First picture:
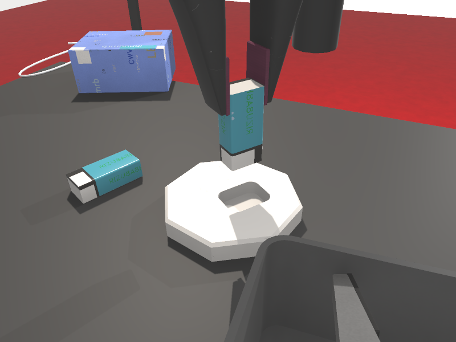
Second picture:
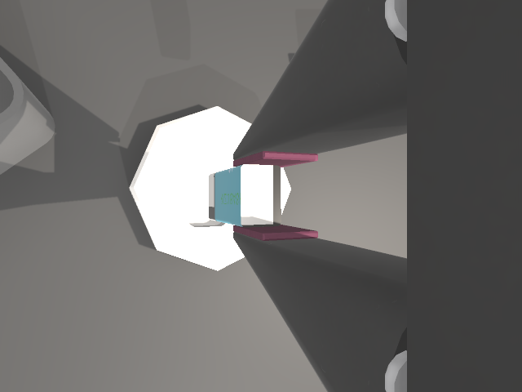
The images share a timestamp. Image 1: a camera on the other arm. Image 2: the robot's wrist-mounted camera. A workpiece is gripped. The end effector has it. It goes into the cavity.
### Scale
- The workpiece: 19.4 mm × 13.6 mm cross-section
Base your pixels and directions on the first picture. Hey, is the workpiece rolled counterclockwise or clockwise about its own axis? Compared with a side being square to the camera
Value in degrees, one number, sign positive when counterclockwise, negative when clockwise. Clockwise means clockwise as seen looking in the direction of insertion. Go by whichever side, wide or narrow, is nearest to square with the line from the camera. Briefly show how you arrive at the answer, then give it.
Across its leading end, its midline runs from (225, 165) to (255, 154)
Square to the camera, that would run from (223, 160) to (259, 159)
So it's rolled about 32° counterclockwise
Answer: 32
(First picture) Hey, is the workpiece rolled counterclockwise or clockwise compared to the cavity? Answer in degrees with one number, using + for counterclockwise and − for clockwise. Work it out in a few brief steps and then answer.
Across its leading end, its midline runs from (225, 165) to (255, 154)
Matched to the cavity, that would run from (225, 165) to (255, 154)
So it's rolled about 0°
Answer: 0
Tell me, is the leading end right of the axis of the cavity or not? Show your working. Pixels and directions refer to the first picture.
Leading end at (241, 159), cavity at (244, 196)
Gap along the axis ≈ 24.7 mm
Pushed straight in, it lands at (240, 195)
Its miss has a component of 3.1 px left
Scale that way ≈ 1.73 px/mm
Offset = 3.1 / 1.73 = 1.8 mm
Answer: No
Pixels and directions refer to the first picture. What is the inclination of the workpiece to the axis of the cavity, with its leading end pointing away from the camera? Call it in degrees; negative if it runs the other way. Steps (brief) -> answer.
Leading end at (241, 159)
30 mm back along its center line: (240, 109)
If it were straight, that would be at (241, 109)
The difference has a component of 0.0 px towards the camera
At about 0.88 px/mm, that's 0.0 / 0.88 = 0.0 mm
Its back end leans asin(0.0 / 30) = 0° that way
Answer: 0
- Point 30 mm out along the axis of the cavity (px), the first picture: (244, 151)
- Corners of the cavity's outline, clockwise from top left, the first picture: (214, 194), (253, 179), (273, 198), (233, 214)
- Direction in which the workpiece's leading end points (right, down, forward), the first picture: [0.02, 0.82, 0.57]
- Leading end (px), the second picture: (224, 196)
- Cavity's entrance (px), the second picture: (208, 199)
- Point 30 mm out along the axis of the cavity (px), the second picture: (224, 200)
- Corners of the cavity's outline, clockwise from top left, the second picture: (186, 171), (228, 172), (228, 226), (186, 227)
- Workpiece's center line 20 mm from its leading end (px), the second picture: (239, 196)
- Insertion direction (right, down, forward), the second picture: [-0.37, 0.00, 0.93]
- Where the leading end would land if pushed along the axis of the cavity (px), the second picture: (210, 196)
